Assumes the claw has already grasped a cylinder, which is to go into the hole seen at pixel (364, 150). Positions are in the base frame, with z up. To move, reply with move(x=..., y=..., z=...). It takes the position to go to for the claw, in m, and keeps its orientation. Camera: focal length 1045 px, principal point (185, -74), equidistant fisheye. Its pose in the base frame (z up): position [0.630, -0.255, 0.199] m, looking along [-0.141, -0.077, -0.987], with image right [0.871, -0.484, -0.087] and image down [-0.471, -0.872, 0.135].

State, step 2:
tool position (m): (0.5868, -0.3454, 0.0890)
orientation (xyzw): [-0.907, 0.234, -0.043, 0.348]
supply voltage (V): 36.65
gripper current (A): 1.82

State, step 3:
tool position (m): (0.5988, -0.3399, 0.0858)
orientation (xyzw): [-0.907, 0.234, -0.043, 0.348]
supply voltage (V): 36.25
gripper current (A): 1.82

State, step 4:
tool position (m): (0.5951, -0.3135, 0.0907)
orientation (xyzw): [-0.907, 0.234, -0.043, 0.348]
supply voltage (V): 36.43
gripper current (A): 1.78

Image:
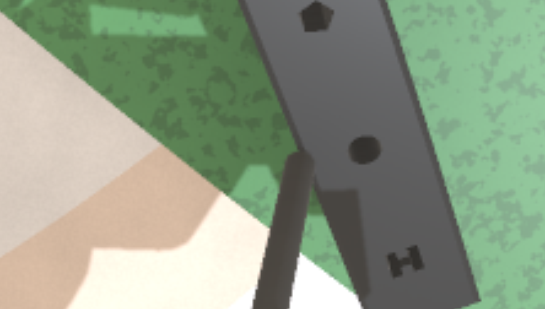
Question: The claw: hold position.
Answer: move(x=0.5951, y=-0.3135, z=0.0907)
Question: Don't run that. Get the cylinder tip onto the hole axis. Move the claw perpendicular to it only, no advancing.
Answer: move(x=0.6048, y=-0.3167, z=0.0902)
